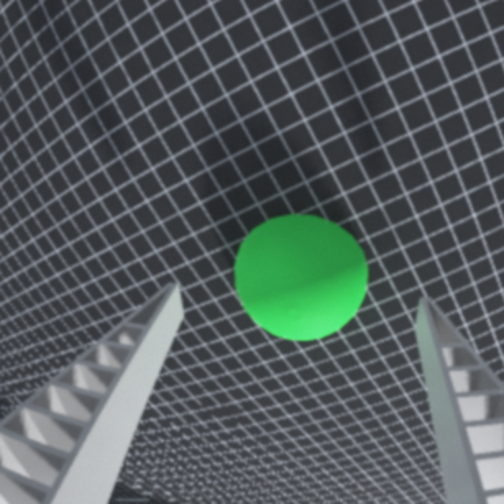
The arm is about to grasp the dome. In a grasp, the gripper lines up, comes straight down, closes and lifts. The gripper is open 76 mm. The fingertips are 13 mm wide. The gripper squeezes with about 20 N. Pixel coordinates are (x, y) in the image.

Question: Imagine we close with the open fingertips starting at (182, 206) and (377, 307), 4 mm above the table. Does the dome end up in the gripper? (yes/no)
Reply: yes
